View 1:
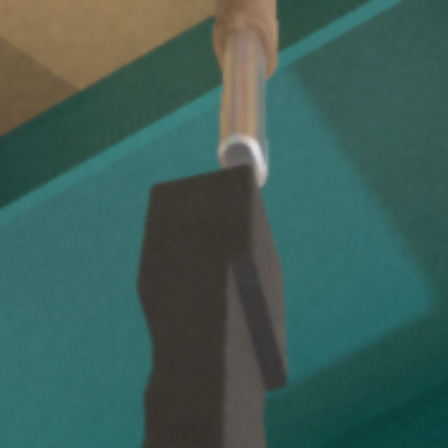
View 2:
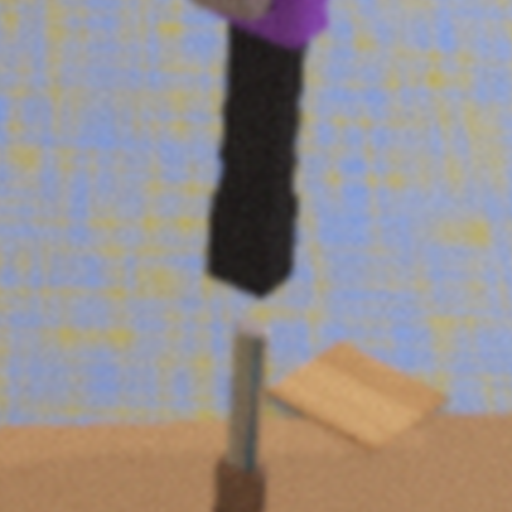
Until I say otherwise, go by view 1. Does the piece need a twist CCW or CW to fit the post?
It needs a 3° twist CCW.
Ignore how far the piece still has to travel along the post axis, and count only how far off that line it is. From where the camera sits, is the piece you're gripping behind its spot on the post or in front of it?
Behind
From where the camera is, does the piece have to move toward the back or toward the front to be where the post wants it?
front
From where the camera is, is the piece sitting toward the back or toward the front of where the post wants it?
back
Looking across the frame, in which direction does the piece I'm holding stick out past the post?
To the left.
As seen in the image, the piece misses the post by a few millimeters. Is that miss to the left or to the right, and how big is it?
To the left, 2.0 mm
